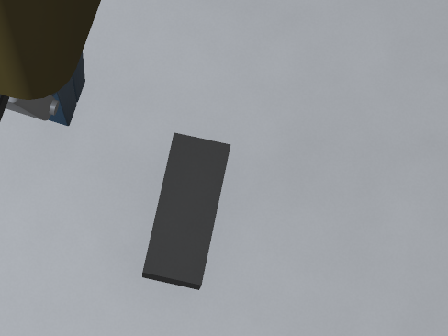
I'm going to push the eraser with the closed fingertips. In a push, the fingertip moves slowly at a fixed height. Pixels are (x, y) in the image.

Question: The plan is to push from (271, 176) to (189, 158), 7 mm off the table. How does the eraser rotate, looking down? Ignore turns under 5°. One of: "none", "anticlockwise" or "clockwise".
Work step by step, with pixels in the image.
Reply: In the image, it goes mostly left.
The center of mass is at (186, 211).
The push's line passes above the center of mass.
Pushing left, above the center of mass, turns it counterclockwise.
Answer: anticlockwise
